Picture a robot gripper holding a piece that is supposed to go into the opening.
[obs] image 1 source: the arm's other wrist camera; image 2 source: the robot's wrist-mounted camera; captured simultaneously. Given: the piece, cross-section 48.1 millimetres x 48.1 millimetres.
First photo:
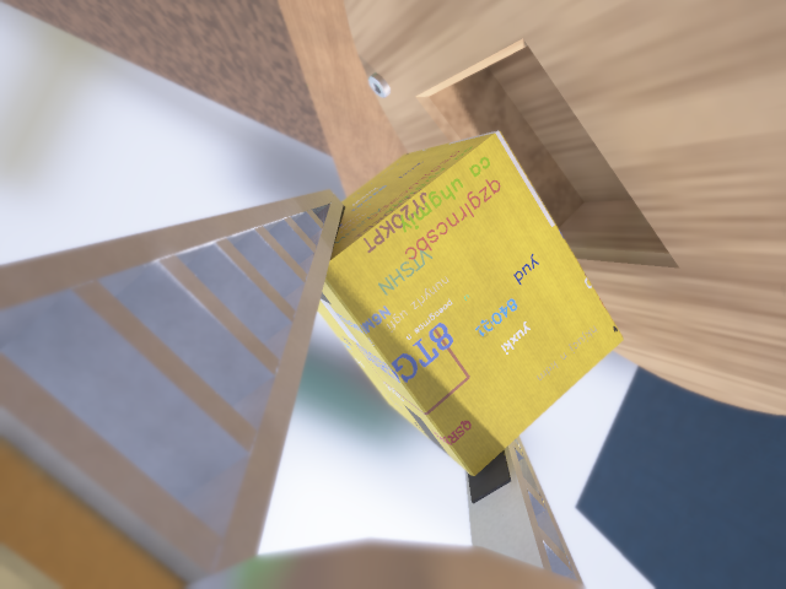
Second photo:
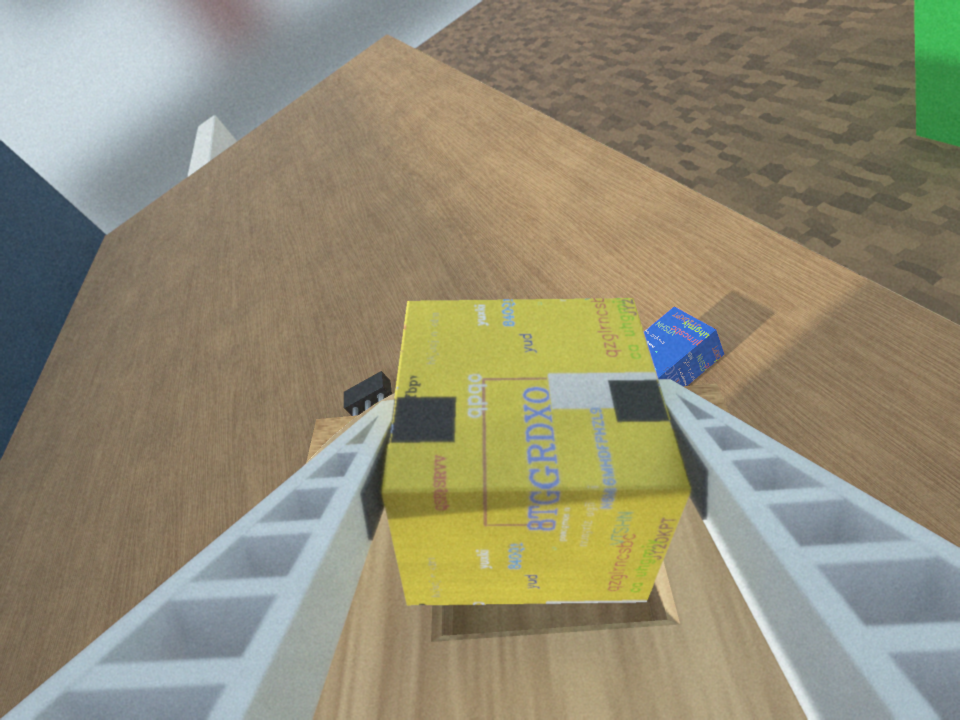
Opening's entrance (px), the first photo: (531,172)
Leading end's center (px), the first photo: (503,235)
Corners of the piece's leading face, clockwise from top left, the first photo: (405,153), (500,128), (625,338), (505,305)
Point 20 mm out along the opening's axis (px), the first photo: (470,230)
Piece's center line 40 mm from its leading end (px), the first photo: (362,351)
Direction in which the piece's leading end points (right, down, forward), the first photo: [0.76, -0.62, 0.20]
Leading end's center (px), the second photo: (520,502)
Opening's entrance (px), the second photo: (542,523)
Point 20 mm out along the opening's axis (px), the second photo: (539,476)
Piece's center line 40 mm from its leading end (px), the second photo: (527,379)
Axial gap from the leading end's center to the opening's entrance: 16.1 mm
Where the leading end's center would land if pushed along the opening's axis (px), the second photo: (524,538)
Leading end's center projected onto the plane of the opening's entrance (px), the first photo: (552,187)
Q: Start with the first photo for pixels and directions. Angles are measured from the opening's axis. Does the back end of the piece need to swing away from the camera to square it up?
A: Yes
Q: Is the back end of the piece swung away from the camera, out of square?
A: No
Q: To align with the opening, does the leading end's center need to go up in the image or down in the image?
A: Up
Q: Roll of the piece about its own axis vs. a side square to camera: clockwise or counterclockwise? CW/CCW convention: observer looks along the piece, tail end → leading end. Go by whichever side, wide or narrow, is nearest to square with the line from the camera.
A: Clockwise
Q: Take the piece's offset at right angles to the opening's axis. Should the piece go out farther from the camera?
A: Yes
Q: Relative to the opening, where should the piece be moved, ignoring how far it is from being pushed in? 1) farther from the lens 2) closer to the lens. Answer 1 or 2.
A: 1
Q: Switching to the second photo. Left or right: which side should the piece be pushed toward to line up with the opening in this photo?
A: right
